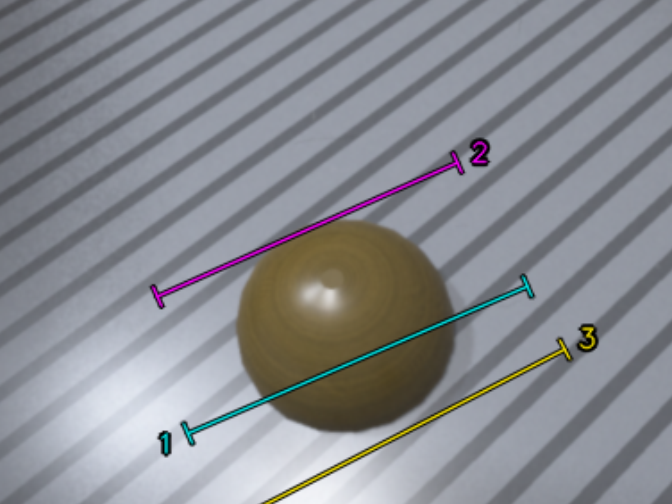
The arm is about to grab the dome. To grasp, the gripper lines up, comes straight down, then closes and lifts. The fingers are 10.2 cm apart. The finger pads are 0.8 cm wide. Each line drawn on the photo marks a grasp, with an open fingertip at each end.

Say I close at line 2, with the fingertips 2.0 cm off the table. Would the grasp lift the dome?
No.
